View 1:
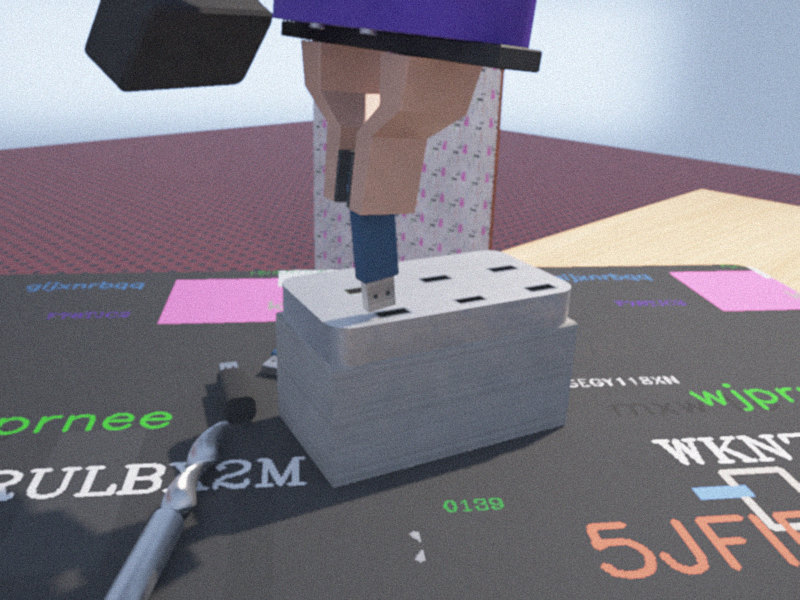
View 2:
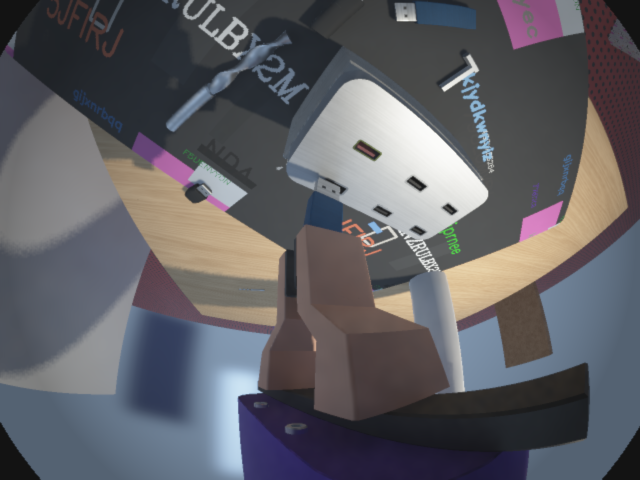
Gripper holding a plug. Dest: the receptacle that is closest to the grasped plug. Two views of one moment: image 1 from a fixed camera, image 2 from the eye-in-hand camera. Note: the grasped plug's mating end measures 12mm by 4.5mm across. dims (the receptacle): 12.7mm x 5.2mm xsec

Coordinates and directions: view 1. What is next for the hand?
Swing the plug's rear end 5.1° to the right, pivoting on its tip. Twist it 4.6° clockwise, as seen from its rear end. Move the plug 0.5 cm to the right and 0.1 cm away from the viewer. Then slide it straight in.
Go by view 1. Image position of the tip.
(379, 307)
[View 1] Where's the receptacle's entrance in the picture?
(392, 312)
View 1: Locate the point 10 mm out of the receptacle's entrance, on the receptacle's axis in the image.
(393, 287)
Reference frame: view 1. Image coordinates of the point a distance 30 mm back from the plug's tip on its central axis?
(373, 230)
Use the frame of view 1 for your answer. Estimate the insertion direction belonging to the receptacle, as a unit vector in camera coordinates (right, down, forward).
[-0.03, 0.93, 0.36]
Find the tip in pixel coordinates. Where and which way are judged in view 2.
(327, 185)
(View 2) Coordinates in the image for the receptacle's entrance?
(334, 186)
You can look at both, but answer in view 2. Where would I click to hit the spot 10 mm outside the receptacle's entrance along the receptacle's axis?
(334, 200)
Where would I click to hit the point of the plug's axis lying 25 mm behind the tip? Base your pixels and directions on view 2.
(323, 222)
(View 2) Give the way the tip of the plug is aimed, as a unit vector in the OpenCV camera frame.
[0.09, -0.79, 0.61]
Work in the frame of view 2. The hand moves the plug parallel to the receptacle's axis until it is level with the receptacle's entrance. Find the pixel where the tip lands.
(327, 181)
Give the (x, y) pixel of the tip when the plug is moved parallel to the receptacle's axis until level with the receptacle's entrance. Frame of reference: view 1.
(379, 313)
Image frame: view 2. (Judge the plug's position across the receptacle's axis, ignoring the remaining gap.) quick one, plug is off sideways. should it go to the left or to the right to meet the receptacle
to the right
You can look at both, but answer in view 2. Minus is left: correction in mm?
3 mm
